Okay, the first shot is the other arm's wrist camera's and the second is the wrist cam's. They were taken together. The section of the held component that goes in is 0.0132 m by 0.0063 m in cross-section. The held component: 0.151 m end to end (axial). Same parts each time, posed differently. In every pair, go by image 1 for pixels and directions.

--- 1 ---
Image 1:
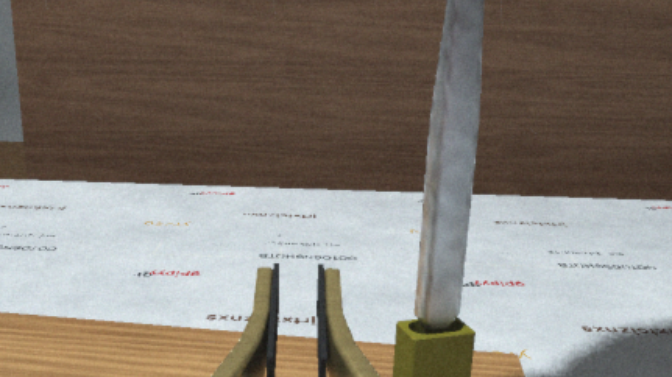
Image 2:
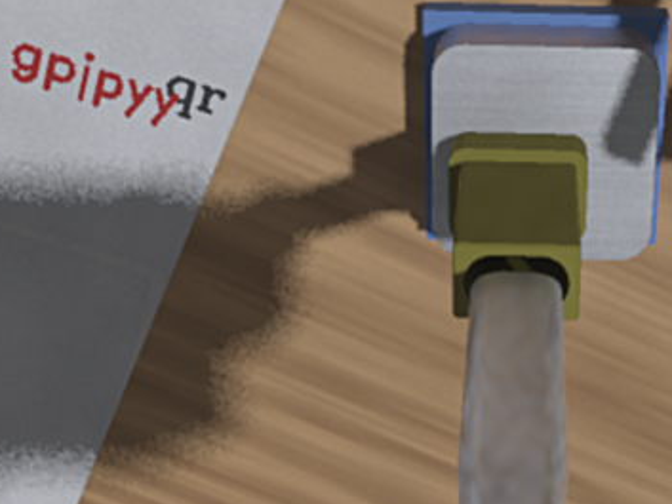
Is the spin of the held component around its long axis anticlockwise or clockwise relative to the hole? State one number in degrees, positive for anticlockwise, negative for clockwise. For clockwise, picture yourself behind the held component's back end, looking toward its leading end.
0
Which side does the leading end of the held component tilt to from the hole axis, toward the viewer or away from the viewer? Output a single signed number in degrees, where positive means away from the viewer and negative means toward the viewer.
0
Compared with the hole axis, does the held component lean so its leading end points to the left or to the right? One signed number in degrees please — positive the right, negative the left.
0
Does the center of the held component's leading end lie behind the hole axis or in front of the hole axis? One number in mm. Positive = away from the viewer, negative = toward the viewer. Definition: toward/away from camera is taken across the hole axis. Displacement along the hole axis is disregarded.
0

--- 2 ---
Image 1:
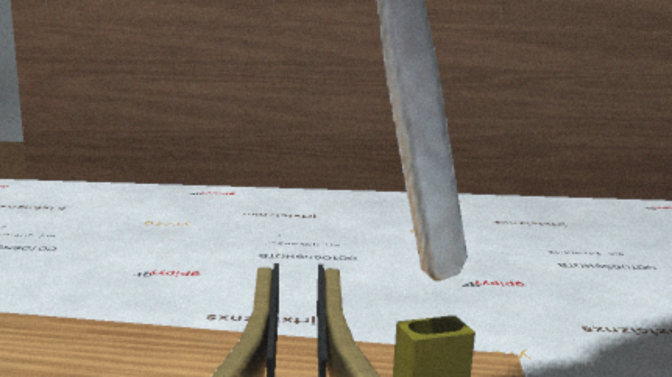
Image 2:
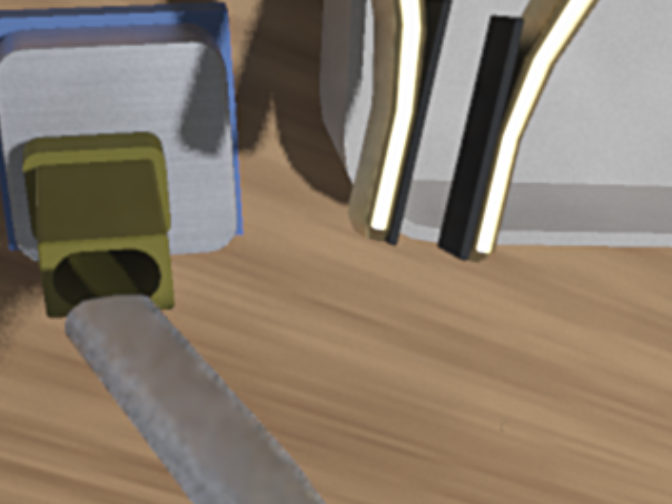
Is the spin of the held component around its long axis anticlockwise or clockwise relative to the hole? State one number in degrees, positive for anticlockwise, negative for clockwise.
0
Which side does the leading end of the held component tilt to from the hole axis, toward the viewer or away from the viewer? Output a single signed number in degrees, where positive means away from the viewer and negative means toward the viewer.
7
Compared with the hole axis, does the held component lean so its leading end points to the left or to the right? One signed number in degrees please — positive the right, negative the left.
13
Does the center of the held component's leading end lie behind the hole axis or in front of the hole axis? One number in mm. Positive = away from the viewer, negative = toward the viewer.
-1

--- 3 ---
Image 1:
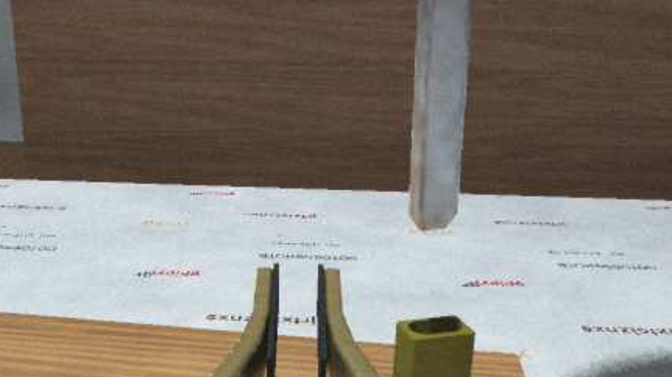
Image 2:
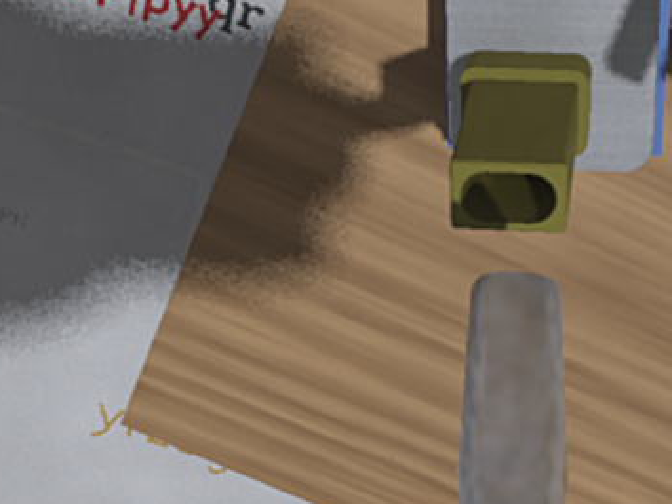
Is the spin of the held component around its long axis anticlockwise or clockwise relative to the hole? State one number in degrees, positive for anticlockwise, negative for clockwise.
-3
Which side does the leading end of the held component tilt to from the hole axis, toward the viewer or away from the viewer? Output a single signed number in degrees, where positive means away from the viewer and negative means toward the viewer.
6
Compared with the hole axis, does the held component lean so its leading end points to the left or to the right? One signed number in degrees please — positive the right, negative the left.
1
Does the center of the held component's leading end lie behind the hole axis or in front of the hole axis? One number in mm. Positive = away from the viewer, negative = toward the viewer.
-1

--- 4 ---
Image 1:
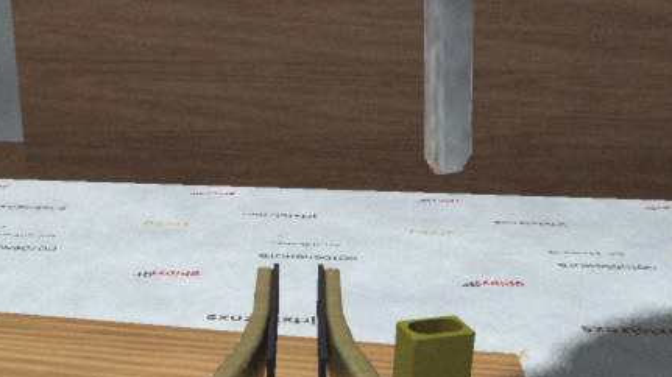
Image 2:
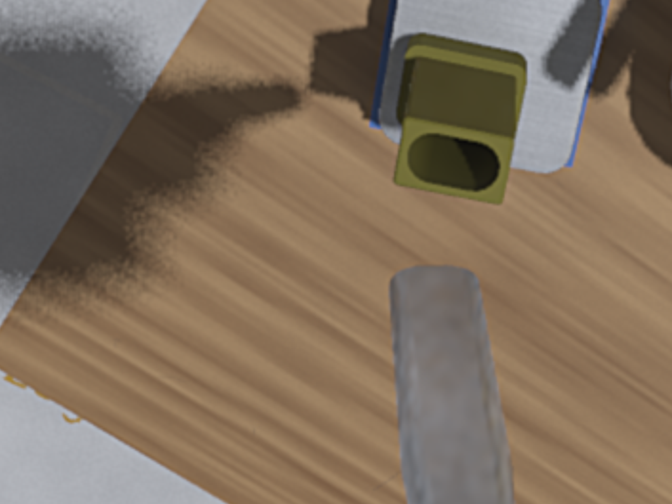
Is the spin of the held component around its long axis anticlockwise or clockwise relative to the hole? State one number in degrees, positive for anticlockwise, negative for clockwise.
10
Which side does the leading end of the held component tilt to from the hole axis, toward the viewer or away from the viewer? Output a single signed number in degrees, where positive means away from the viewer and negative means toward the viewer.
3
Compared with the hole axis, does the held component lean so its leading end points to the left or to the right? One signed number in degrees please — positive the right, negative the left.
5
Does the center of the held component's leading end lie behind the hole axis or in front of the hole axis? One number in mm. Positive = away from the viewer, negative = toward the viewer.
3

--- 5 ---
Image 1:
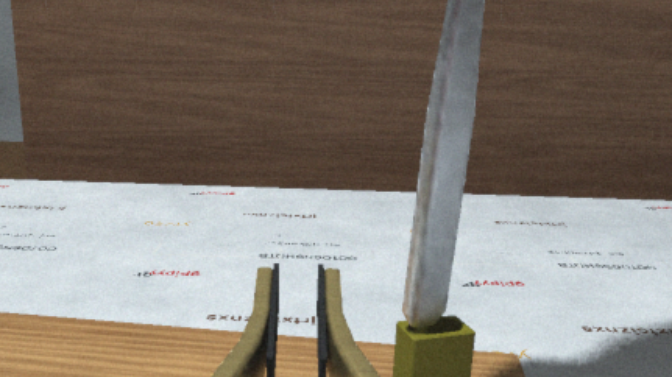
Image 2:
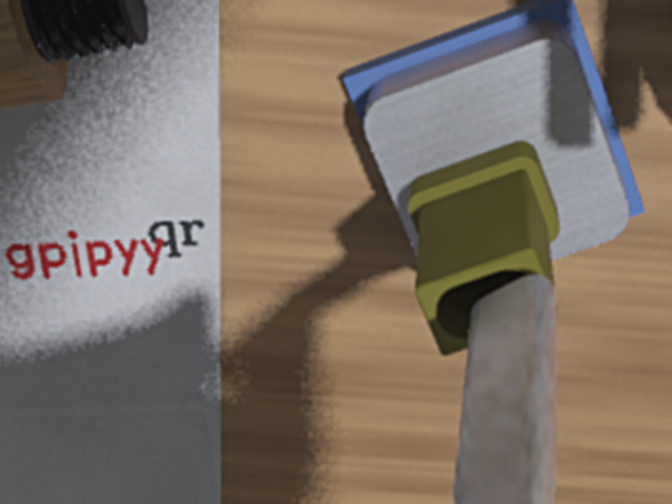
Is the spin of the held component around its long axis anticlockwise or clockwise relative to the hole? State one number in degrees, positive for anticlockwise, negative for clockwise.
9
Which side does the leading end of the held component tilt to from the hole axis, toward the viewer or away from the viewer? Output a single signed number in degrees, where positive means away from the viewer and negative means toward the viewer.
0
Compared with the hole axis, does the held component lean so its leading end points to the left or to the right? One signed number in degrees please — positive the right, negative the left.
-3
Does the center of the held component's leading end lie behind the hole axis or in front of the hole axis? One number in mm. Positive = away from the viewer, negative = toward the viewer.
-3

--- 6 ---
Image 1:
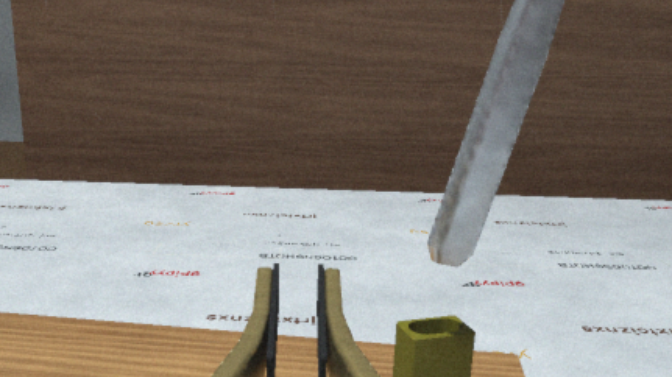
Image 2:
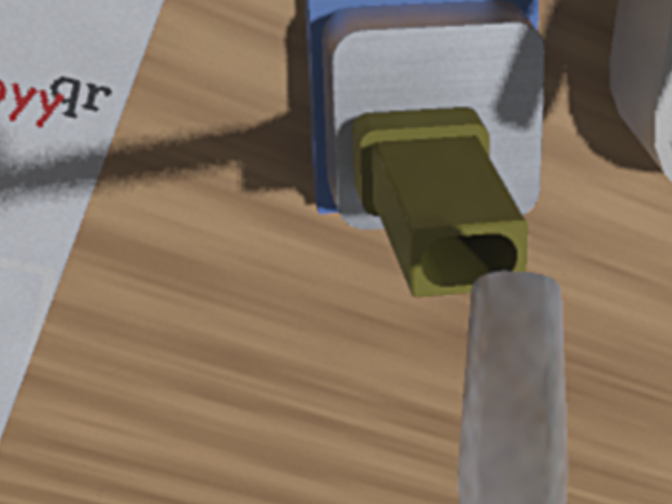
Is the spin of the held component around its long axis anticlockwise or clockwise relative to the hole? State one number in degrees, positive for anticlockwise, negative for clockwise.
0
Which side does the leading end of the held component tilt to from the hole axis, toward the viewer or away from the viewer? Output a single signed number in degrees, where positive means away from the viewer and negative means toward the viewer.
-4
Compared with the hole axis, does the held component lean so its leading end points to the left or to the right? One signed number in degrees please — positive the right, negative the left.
-14
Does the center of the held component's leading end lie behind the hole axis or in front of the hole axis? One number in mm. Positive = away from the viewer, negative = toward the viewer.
-6
